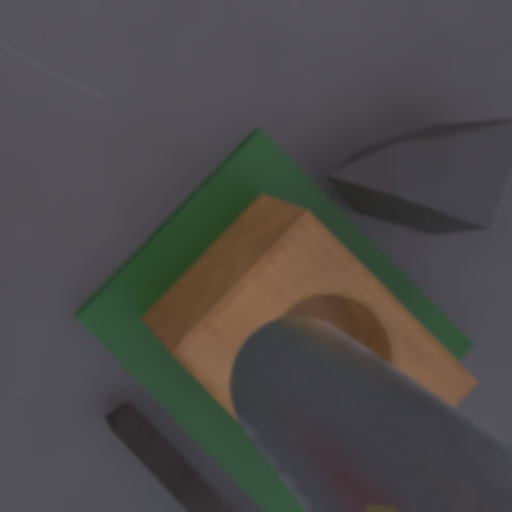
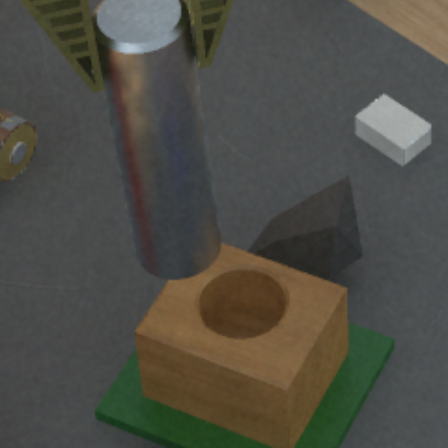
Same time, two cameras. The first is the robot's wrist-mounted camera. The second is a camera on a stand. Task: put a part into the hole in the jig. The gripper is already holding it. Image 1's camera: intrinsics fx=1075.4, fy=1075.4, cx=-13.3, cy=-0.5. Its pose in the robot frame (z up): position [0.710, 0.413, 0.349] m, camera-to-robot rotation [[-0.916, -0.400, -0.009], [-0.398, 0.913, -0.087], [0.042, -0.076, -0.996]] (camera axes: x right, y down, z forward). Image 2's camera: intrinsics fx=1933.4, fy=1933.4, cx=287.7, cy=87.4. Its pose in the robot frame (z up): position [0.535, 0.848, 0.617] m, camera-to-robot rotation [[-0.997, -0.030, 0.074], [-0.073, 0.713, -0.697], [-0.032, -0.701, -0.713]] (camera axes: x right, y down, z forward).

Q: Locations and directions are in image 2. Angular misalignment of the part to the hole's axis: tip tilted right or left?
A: right

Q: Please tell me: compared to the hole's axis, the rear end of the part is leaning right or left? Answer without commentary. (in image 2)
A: left

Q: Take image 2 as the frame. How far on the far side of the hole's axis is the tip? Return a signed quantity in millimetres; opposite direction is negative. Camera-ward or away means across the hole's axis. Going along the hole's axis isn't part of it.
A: -1.2

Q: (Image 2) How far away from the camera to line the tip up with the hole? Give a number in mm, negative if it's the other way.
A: 1.2

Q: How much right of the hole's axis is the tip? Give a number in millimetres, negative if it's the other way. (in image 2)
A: -19.6

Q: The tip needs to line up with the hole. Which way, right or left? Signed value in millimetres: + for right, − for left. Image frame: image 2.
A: 19.6
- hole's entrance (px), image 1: (331, 359)
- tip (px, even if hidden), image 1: (296, 383)
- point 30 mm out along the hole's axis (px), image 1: (383, 396)
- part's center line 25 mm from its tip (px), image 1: (335, 421)
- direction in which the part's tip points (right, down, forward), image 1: [-0.01, 0.08, 1.00]
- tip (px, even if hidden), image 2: (178, 249)
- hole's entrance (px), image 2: (242, 301)
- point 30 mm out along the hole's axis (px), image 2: (237, 245)
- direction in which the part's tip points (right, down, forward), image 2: [0.07, 0.69, 0.72]
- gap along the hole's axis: 32.4 mm
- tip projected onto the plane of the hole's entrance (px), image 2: (185, 309)
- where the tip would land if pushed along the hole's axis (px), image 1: (251, 345)
